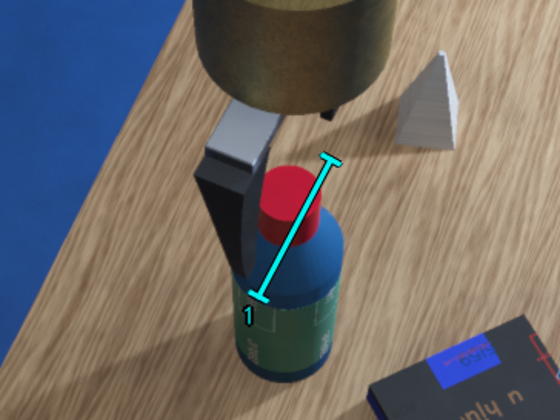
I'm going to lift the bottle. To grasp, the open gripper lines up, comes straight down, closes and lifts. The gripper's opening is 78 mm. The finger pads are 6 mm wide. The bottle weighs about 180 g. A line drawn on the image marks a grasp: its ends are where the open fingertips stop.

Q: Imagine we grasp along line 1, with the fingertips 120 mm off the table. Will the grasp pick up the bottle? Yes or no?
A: Yes
